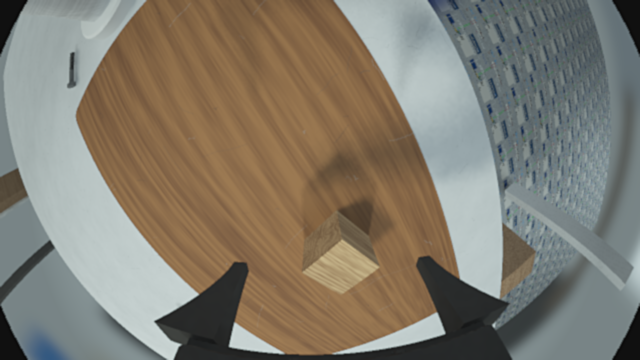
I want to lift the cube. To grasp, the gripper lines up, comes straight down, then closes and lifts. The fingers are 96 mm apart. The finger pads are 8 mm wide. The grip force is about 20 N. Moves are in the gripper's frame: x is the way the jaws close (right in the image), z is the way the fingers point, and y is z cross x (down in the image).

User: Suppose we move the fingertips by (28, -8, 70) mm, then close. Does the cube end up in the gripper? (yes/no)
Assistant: no

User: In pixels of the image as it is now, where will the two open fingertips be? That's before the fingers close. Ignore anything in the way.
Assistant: (303, 199) and (415, 196)

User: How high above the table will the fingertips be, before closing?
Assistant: 5 mm
